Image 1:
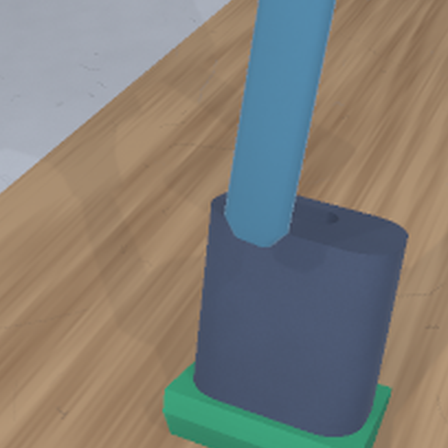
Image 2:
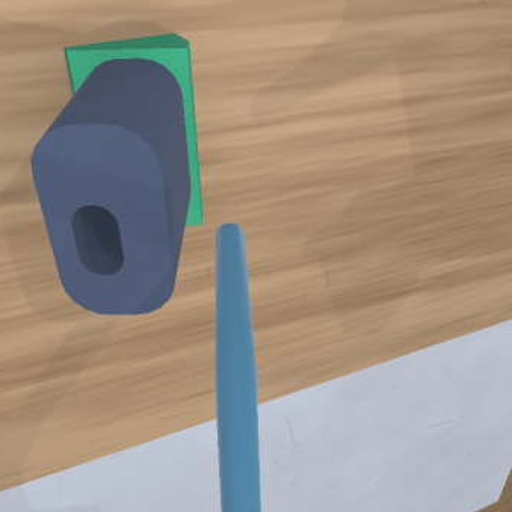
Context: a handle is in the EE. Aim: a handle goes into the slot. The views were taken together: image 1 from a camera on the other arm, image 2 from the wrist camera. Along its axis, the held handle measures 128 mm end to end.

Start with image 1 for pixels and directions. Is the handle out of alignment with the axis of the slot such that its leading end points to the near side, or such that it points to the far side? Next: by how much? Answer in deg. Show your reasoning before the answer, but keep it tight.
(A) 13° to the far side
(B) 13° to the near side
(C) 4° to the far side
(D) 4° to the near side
If it were straight, the handle would be seen about 67° from end-on
It's seen about 63° from end-on
Its tail end leans 67 - 63 = 4° to the near side, so its leading end points to the far side
Answer: C
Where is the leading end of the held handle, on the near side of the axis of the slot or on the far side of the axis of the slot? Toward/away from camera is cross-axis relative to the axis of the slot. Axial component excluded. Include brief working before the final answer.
Image 1: leading end at (253, 239), slot at (303, 212)
Image 2: leading end at (229, 244), slot at (98, 241)
Let g be the gap along the axis, d the offset away from image 1's camera, and s the offset to the right in image 1
s ≈ -10.7 mm
In image 1 it looks -7.3 mm out along the axis: 0.94 g + 0.34 d + 0.01 s = -7.3
In image 2 it looks 27.3 mm across the axis (right is positive): -0.66 d - 0.75 s = 27.3
Solving: g = 2.9 mm, d = -29.2 mm
Answer: Near side
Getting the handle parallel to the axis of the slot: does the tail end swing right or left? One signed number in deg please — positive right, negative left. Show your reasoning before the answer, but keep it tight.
Leading end at (253, 239)
30 mm back along its center line: (277, 103)
If it were straight, that would be at (270, 100)
The difference has a component of 8.0 px right
At about 5.12 px/mm, that's 8.0 / 5.12 = 1.6 mm
Its tail end leans asin(1.6 / 30) = 3° that way, so its leading end points left
Answer: -3
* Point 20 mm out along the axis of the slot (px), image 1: (314, 136)
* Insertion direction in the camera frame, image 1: [-0.17, 0.93, 0.33]
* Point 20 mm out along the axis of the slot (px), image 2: (78, 291)
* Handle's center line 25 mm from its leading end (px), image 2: (232, 302)
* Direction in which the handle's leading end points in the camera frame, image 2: [-0.05, -0.55, 0.84]
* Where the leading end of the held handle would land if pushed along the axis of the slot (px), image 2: (230, 238)
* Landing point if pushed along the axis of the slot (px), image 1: (251, 251)
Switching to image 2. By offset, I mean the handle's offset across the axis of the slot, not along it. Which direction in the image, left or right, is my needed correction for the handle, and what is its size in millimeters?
Left, 29.6 mm
